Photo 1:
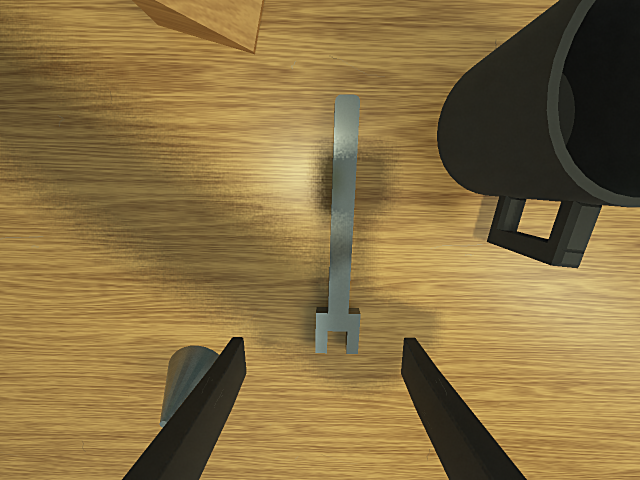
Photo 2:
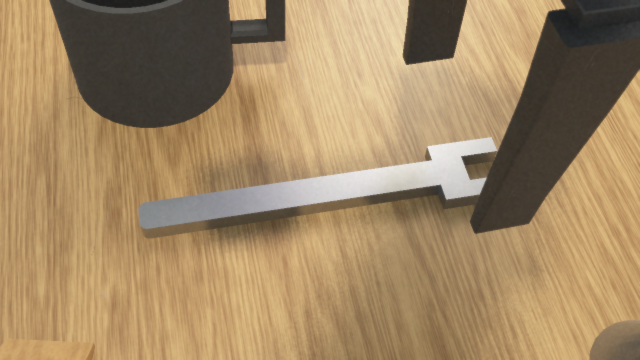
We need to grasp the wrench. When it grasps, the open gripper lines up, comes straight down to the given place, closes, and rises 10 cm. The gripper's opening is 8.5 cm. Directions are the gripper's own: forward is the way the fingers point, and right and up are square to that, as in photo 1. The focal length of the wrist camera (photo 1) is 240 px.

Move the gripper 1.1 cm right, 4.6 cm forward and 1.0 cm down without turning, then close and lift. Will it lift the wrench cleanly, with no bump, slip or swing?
Yes
